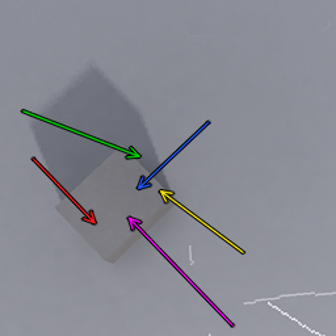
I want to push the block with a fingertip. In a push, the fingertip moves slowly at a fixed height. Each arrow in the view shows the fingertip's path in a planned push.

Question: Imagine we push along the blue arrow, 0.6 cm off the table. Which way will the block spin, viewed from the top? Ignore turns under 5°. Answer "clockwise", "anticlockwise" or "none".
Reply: none
